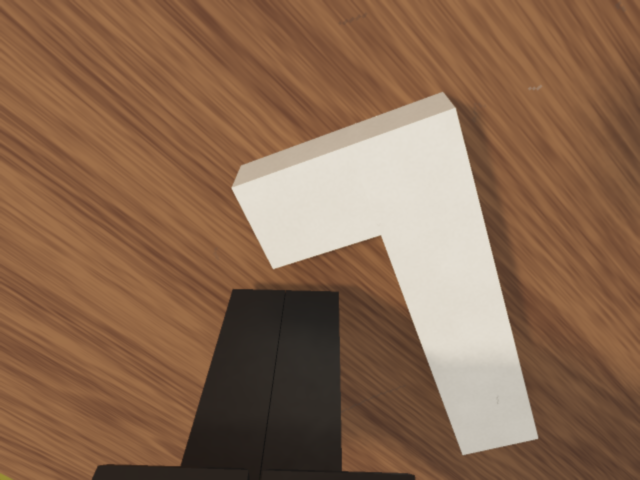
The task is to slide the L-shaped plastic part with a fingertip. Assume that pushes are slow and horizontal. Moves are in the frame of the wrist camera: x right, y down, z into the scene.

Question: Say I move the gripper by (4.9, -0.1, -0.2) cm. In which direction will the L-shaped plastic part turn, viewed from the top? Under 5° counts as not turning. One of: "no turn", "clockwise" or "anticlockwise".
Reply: anticlockwise
